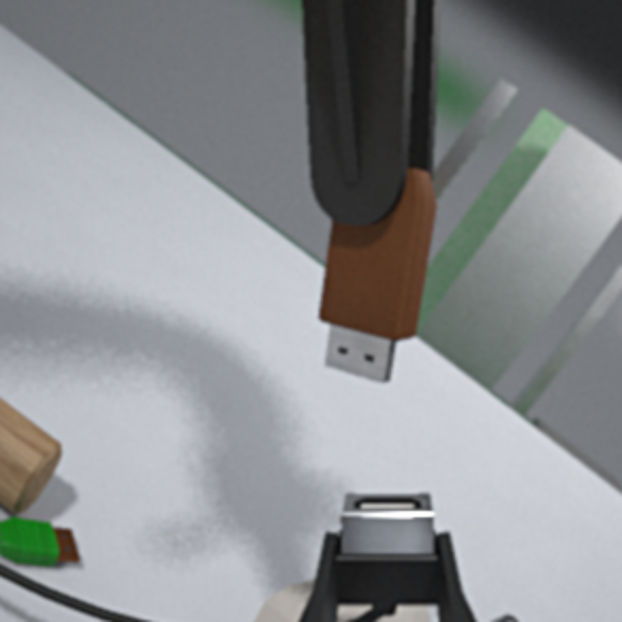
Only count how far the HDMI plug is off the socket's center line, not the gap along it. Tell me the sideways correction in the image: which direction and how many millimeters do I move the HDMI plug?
Right, 5.7 mm
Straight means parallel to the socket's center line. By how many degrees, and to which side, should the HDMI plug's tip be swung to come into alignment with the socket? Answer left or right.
9 degrees, right
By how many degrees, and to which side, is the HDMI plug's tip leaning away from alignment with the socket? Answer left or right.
9 degrees, left
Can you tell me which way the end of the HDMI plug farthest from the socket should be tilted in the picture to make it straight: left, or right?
Left
